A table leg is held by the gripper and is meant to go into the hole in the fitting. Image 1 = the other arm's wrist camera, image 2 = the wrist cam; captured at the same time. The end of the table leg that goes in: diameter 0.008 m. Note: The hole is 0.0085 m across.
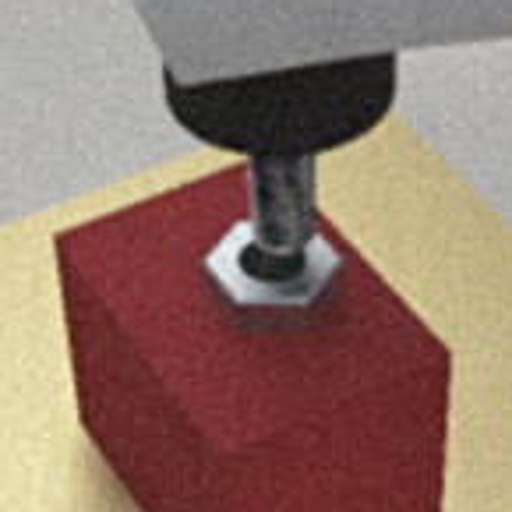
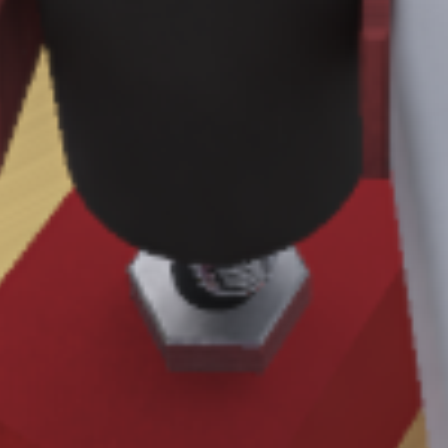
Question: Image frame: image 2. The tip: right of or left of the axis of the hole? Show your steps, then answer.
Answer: Tip at [233, 258], hole at [217, 267]
Gap along the axis ≈ 3.1 mm
Pushed straight in, it lands at [235, 275]
Its miss has a component of 17.0 px right
Scale that way ≈ 11.08 px/mm
Offset = 17.0 / 11.08 = 1.5 mm
=> Right
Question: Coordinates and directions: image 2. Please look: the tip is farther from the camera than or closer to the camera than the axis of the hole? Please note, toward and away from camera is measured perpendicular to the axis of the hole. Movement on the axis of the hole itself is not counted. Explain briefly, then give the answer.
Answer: Image 2: tip at [233, 258], hole at [217, 267]
Image 1: tip at [284, 233], hole at [272, 259]
Let g be the gap along the axis, d the offset away from image 2's camera, and s the offset to the right in image 2
s ≈ 1.5 mm
In image 2 it looks 0.6 mm out along the axis: 0.49 g + 0.87 d - 0.01 s = 0.6
In image 1 it looks 3.0 mm out along the axis: 0.74 g + 0.25 d + 0.63 s = 3.0
Solving: g = 3.1 mm, d = -1.1 mm
=> Closer
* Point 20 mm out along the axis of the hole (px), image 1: [268, 127]
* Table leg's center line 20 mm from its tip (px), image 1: [280, 98]
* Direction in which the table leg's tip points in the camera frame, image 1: [0.02, 0.70, 0.71]
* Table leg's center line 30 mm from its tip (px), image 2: [211, 68]
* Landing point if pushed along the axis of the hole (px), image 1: [284, 252]
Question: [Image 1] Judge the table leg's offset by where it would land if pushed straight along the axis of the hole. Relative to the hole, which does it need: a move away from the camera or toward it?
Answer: toward
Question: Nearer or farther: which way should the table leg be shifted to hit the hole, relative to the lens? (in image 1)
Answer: Nearer
